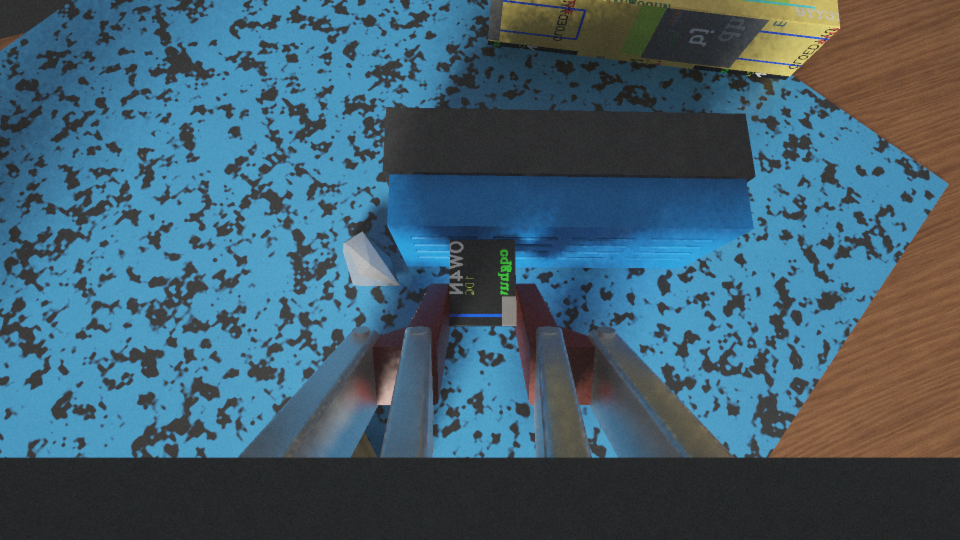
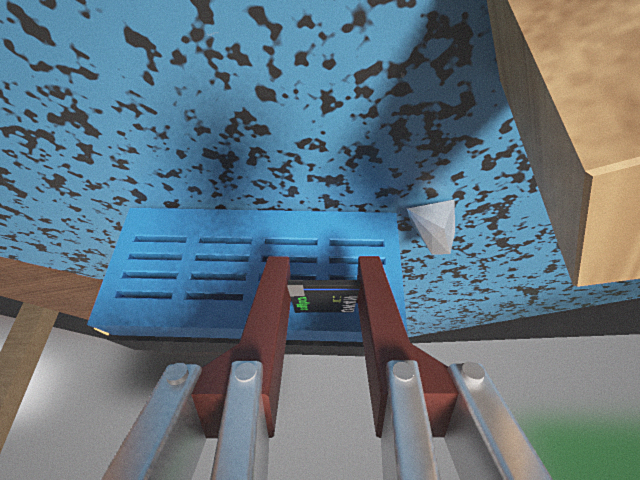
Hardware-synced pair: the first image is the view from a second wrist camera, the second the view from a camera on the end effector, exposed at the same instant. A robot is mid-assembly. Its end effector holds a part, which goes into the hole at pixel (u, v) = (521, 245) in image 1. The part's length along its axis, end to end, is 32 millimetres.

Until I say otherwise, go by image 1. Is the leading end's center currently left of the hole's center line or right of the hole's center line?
Left

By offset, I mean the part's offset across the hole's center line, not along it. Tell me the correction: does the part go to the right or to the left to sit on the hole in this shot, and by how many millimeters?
To the right, 15.2 millimeters

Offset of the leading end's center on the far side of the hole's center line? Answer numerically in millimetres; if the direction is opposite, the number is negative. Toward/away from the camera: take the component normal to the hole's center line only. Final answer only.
-16.2
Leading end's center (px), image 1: [482, 240]
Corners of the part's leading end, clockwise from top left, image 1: [450, 239], [515, 239], [514, 241], [450, 241]
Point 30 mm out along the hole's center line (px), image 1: [523, 319]
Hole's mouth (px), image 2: [287, 277]
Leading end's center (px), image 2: [324, 310]
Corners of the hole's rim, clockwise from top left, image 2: [260, 274], [315, 275], [315, 281], [259, 280]
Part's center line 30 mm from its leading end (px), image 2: [323, 284]
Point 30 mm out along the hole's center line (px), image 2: [279, 247]
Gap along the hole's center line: 2.7 mm
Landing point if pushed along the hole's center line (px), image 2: [324, 312]
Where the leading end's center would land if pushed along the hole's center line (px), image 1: [482, 233]
